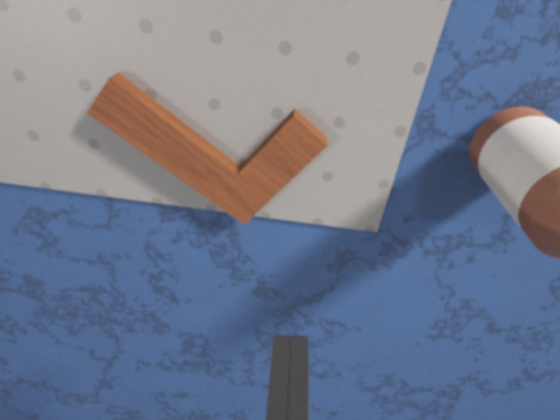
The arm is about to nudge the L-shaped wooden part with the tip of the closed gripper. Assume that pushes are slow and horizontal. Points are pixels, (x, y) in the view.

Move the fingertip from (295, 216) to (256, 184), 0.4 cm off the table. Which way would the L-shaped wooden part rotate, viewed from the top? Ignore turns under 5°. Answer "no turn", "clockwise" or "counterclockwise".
no turn
